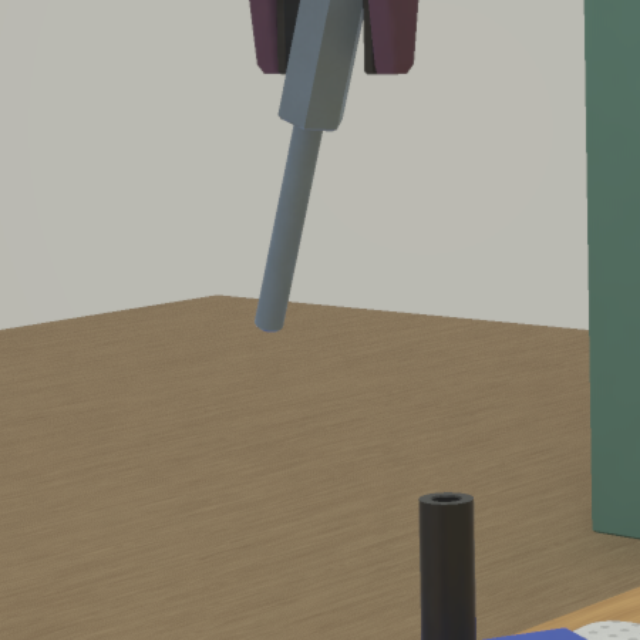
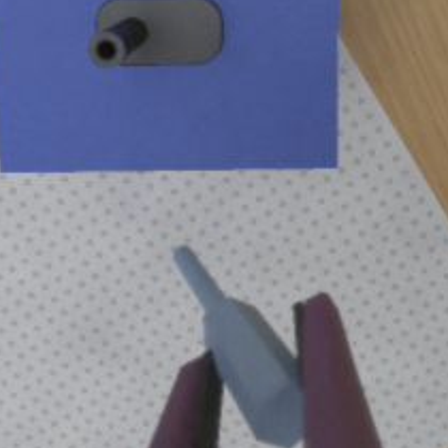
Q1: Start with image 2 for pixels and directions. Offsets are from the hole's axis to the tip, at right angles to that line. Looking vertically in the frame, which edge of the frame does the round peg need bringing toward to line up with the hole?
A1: The top edge
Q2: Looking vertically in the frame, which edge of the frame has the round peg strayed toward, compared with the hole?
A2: The bottom edge
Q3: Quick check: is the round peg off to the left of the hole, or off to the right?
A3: It's off to the right.
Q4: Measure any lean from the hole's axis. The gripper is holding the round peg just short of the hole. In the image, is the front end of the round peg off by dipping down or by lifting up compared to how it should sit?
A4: down
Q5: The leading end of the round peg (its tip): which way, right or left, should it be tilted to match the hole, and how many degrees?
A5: Right, 19.9°
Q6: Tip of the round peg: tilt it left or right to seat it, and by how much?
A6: Right by 19.9°
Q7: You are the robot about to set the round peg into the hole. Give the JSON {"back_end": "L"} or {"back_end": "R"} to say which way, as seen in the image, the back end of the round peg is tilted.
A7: {"back_end": "R"}
